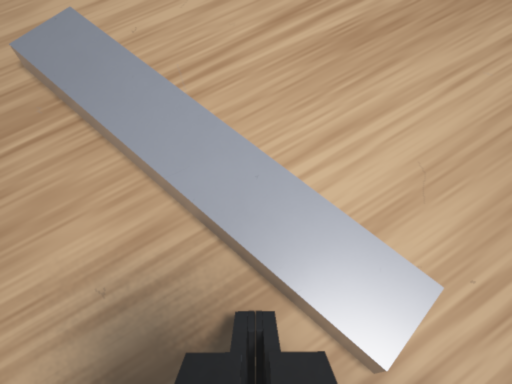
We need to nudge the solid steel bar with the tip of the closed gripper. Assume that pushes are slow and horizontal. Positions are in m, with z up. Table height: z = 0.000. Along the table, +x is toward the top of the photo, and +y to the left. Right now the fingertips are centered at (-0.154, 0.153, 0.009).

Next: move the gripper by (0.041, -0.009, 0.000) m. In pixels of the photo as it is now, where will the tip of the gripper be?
(279, 230)

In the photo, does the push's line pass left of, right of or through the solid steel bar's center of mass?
Right of it

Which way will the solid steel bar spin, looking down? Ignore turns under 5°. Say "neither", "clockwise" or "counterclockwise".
counterclockwise
